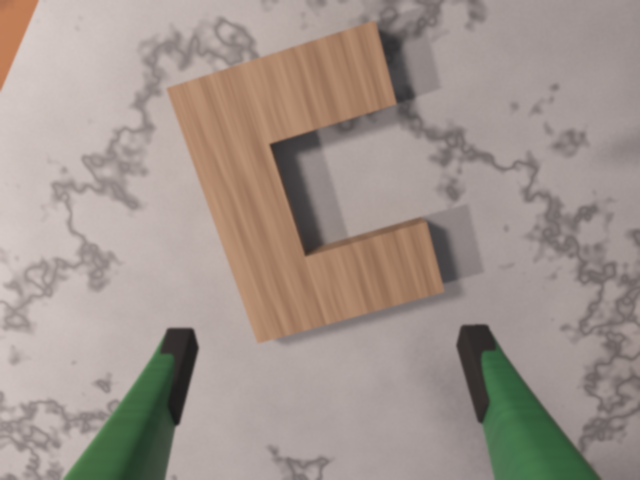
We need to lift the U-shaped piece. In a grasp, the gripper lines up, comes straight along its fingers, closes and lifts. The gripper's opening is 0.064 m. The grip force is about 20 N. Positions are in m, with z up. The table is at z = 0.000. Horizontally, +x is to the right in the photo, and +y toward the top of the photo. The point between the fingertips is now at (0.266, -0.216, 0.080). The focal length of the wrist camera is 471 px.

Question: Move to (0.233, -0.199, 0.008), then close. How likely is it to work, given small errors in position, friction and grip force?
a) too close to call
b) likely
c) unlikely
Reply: a

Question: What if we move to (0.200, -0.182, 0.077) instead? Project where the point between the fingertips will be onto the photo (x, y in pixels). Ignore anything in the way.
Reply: (51, 195)

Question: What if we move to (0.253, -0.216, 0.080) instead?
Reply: (275, 336)

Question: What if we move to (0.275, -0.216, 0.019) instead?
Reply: (352, 266)
